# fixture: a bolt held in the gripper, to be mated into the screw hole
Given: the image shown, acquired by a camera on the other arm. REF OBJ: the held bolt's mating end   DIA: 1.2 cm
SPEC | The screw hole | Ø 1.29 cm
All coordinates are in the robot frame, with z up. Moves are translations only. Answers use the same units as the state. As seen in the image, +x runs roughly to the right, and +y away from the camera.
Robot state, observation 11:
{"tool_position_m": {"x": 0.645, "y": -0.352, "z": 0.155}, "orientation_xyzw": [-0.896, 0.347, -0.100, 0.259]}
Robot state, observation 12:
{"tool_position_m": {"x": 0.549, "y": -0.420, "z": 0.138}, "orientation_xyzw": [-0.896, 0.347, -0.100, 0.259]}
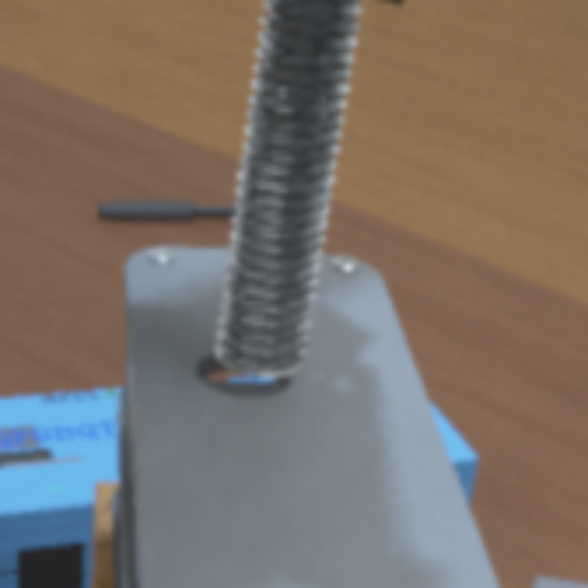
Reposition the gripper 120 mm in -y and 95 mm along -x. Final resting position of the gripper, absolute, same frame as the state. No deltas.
{"x": 0.454, "y": -0.540, "z": 0.138}
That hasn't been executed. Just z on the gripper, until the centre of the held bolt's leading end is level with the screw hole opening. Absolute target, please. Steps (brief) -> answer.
Now at {"x": 0.549, "y": -0.420, "z": 0.138}
Move by {"x": 0.000, "y": 0.000, "z": -0.003}
x: 0.549 + 0.000 = 0.549
y: -0.420 + 0.000 = -0.420
z: 0.138 - 0.003 = 0.135
Answer: {"x": 0.549, "y": -0.420, "z": 0.135}
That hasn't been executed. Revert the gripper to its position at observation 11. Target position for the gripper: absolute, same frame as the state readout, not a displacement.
{"x": 0.645, "y": -0.352, "z": 0.155}
